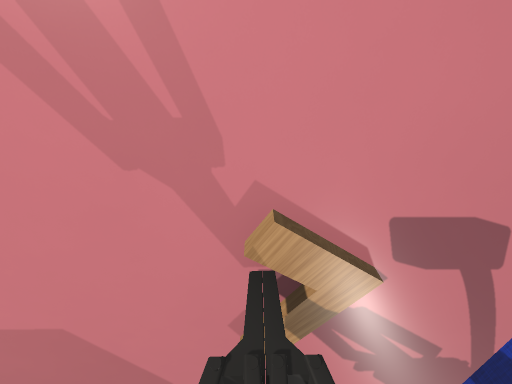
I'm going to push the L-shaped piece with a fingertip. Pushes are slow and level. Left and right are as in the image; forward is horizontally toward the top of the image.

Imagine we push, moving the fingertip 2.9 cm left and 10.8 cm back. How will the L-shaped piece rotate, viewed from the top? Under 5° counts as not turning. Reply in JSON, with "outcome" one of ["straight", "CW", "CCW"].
{"outcome": "straight"}
